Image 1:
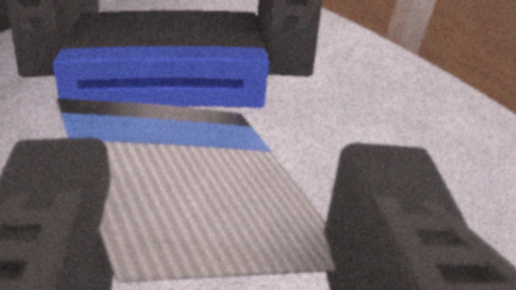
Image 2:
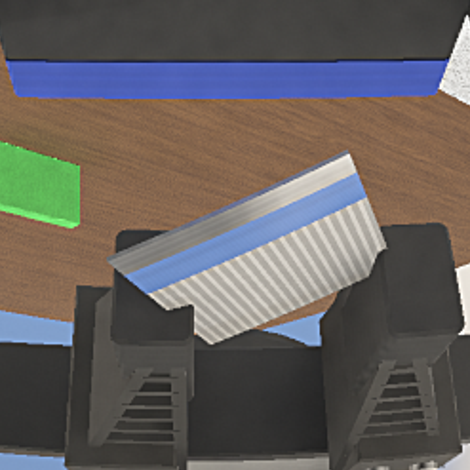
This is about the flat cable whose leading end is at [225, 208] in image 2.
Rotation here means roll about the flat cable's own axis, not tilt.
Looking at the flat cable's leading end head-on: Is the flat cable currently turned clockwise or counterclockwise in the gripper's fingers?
Counterclockwise
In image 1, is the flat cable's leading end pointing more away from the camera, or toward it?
Away
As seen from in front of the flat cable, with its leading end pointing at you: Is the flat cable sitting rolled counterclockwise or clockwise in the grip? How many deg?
17° counterclockwise
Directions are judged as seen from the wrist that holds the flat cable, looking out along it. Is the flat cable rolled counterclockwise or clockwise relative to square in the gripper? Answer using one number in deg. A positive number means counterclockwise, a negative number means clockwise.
-17
